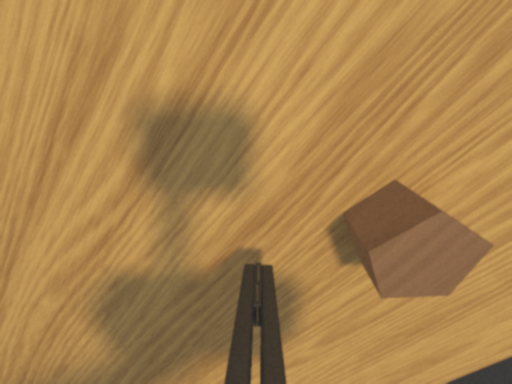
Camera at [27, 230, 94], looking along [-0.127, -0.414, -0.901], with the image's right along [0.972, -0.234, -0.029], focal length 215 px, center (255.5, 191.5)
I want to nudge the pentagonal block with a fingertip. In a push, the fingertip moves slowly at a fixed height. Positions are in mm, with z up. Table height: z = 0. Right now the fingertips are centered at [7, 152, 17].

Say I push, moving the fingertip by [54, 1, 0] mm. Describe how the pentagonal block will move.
It slides along with almost no turn.
